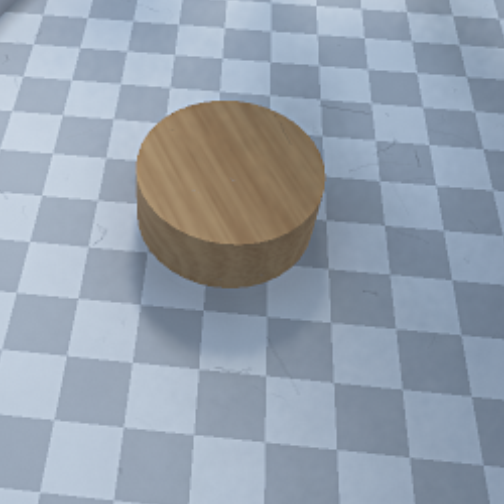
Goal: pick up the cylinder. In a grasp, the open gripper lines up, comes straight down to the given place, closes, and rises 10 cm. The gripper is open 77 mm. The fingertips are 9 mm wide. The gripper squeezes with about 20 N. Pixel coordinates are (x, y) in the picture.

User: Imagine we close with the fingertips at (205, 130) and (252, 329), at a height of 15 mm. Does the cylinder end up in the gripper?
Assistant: No.
